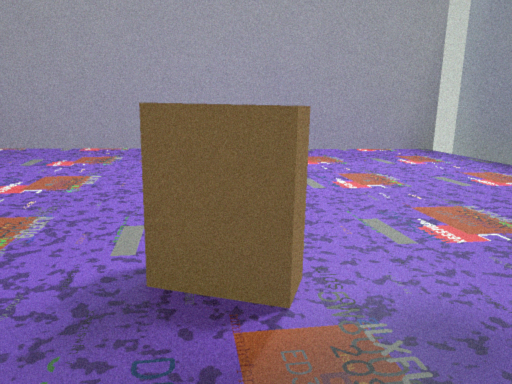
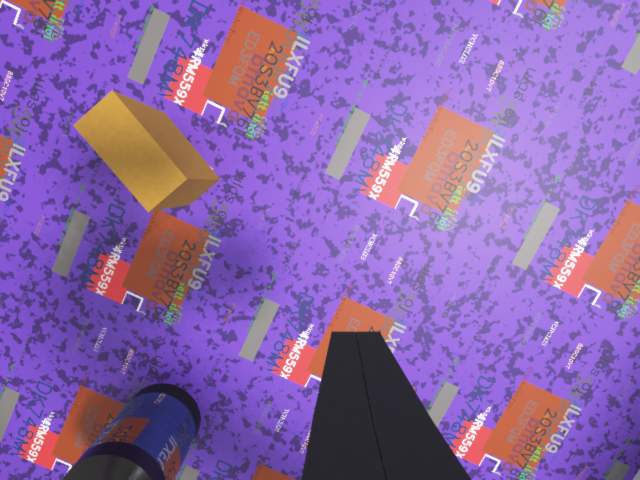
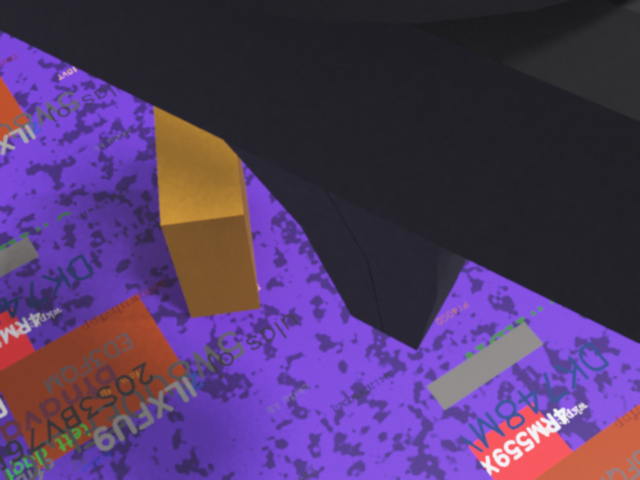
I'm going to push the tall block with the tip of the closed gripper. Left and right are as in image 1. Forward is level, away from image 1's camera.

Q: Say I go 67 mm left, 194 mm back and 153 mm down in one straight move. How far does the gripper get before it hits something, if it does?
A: About 206 mm
